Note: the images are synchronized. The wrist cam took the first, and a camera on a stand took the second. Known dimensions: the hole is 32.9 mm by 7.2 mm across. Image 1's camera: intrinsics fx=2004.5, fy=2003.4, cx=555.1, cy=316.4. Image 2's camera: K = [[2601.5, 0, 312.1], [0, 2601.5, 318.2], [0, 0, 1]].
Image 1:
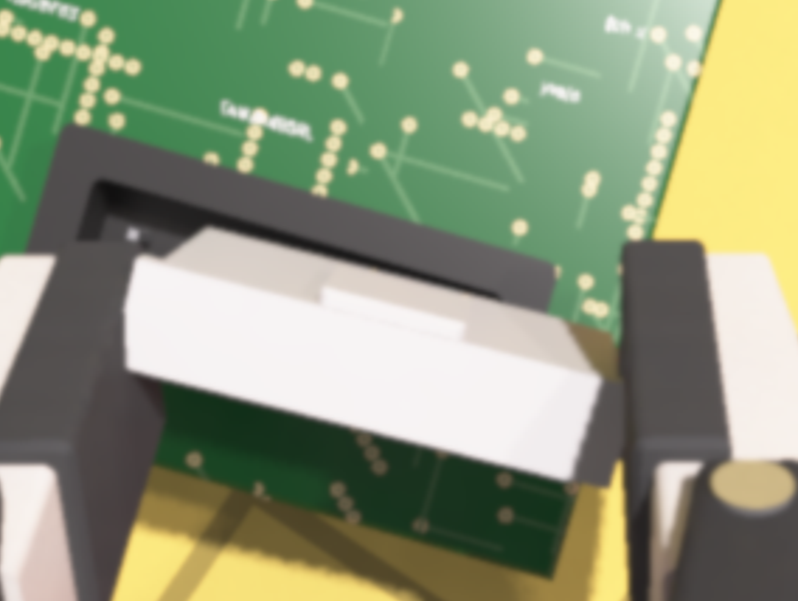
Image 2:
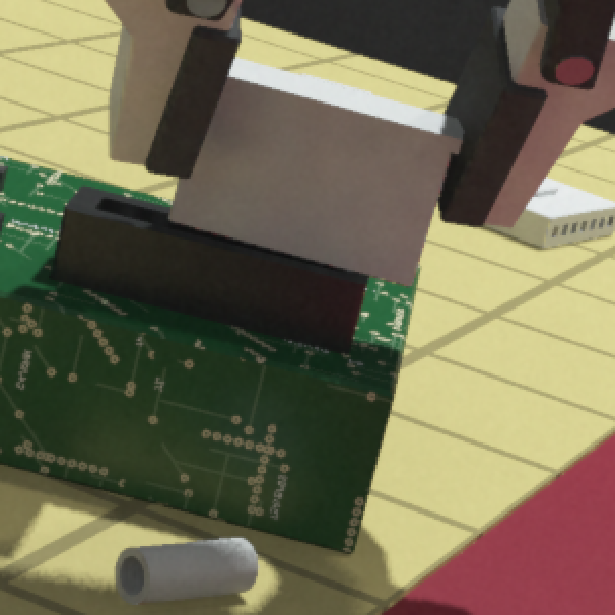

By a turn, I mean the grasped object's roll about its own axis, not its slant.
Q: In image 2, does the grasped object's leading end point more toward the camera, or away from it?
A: Away

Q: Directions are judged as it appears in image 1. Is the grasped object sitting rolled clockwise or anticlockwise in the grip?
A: Clockwise

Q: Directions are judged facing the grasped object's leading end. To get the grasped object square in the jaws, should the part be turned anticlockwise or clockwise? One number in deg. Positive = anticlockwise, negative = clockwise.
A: -15

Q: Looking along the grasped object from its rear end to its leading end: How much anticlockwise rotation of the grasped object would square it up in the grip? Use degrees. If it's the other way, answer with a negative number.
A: 15
